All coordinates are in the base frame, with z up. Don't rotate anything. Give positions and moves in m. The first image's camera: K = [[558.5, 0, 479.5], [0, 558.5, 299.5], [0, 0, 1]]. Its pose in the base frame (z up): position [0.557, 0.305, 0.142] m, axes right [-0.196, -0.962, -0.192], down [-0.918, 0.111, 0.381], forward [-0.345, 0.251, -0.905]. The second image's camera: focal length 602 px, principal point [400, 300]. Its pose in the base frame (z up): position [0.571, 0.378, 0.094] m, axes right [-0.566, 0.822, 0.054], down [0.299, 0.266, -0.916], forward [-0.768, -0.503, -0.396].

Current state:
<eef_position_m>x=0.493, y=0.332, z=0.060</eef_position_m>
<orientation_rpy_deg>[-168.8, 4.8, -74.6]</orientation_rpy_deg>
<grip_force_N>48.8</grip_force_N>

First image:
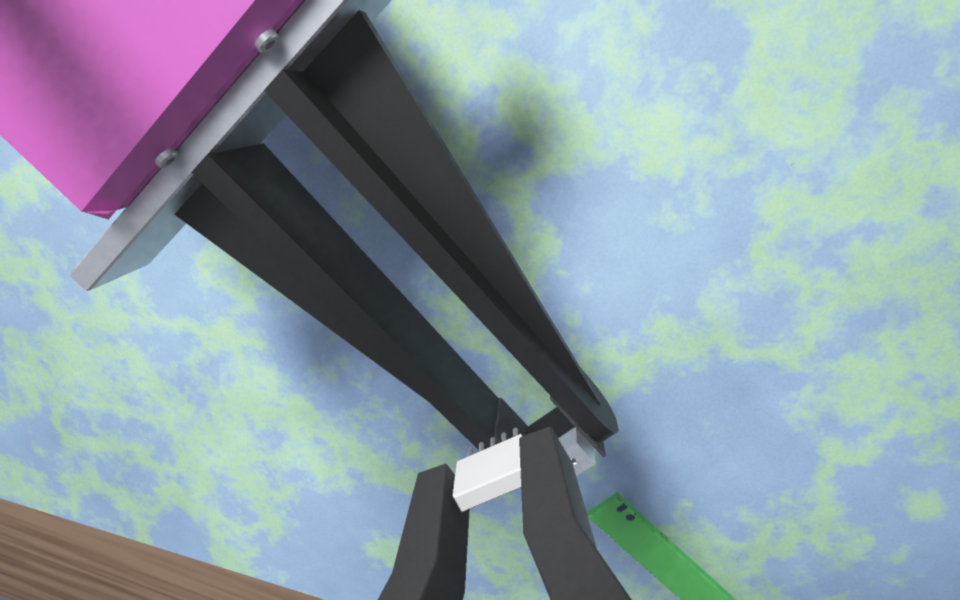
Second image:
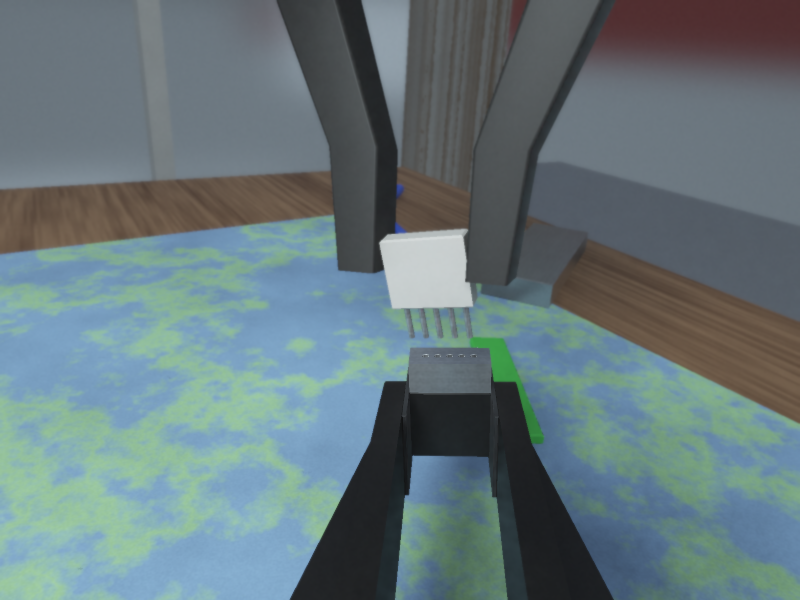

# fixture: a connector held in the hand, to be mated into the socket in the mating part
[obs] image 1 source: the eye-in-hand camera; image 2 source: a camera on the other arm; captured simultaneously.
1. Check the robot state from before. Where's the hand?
x=0.493, y=0.332, z=0.060

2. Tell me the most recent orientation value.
[-168.8, 4.8, -74.6]

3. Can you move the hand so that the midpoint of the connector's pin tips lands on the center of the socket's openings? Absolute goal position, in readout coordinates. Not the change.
x=0.472, y=0.323, z=0.044
